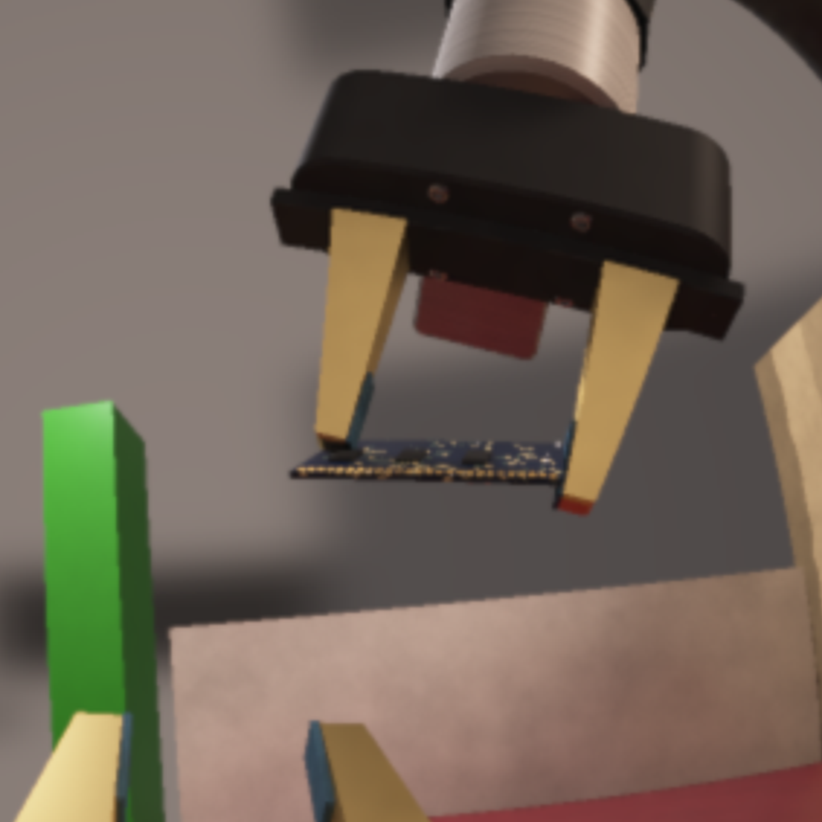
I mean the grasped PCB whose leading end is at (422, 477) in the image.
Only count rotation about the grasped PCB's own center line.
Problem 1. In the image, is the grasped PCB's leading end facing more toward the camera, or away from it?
Toward
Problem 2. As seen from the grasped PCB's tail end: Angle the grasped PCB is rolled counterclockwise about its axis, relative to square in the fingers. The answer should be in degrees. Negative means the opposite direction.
-12.9
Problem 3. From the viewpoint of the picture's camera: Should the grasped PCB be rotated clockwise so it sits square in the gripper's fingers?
Yes
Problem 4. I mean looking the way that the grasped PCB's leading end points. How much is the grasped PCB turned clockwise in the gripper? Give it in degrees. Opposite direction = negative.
12.9
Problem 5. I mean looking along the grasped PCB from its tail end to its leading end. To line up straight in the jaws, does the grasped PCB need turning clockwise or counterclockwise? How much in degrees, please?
12.9 degrees counterclockwise
